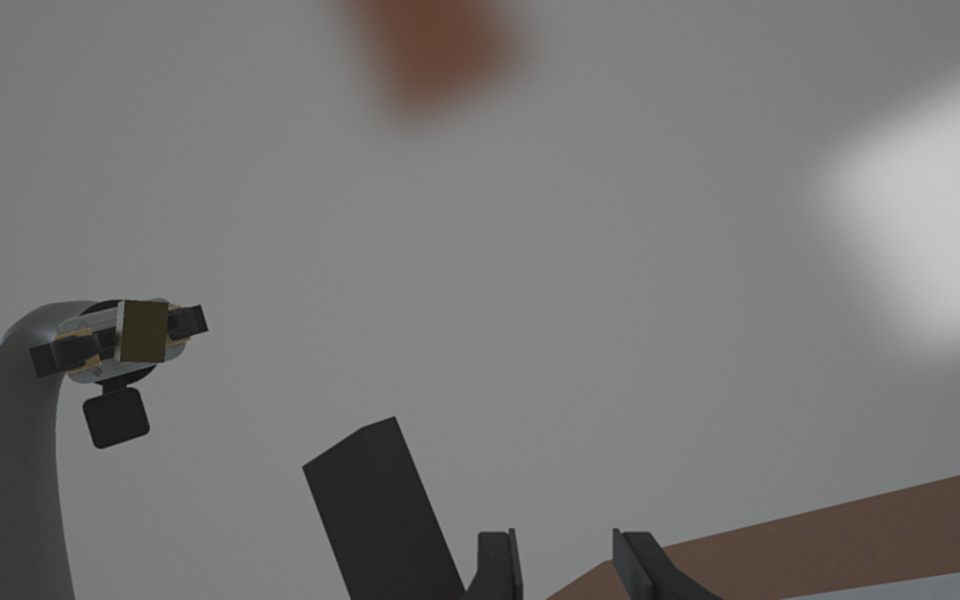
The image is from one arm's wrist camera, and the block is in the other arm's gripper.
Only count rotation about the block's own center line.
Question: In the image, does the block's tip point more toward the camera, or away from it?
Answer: toward
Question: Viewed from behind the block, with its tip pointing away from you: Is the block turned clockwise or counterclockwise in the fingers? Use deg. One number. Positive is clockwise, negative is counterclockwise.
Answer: -19.4
